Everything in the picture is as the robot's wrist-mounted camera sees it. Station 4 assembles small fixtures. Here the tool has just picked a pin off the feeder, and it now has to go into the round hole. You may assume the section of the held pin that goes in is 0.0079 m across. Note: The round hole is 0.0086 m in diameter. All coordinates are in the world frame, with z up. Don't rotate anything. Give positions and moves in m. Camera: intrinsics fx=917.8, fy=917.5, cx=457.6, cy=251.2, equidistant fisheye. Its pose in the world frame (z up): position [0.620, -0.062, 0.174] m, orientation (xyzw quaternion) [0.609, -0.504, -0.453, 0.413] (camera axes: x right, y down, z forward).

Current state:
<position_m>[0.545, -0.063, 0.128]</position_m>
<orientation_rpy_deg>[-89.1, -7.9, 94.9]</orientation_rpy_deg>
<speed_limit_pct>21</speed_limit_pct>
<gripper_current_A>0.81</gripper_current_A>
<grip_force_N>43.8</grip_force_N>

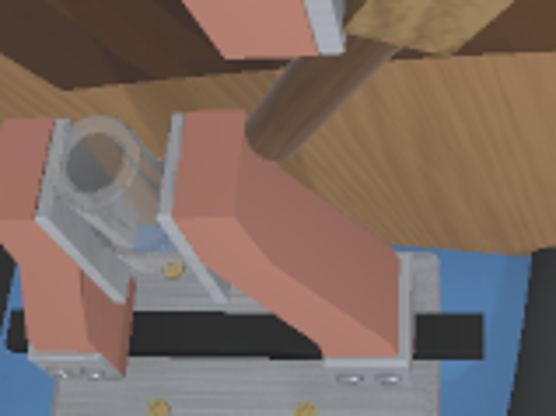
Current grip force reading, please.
43.8 N
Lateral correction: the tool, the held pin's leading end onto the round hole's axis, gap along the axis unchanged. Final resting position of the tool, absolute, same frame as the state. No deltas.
[0.543, -0.037, 0.133]
